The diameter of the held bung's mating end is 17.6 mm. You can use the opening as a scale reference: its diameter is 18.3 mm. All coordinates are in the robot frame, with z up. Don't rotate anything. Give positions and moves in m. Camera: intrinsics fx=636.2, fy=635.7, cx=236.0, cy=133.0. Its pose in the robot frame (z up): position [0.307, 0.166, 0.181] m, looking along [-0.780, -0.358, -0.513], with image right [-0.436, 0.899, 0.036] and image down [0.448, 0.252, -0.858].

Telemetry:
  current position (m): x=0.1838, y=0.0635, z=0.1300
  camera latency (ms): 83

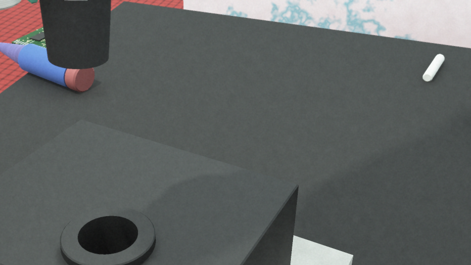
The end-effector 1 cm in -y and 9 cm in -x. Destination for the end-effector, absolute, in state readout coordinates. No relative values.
x=0.0938, y=0.0535, z=0.1300
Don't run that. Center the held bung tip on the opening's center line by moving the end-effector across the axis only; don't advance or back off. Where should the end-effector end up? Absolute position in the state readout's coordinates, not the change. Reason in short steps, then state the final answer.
Now at x=0.1838, y=0.0635, z=0.1300
Move by x=0.0005, y=0.0051, z=0.0000
x: 0.1838 + 0.0005 = 0.1843
y: 0.0635 + 0.0051 = 0.0686
z: 0.1300 + 0.0000 = 0.1300
=> x=0.1843, y=0.0686, z=0.1300
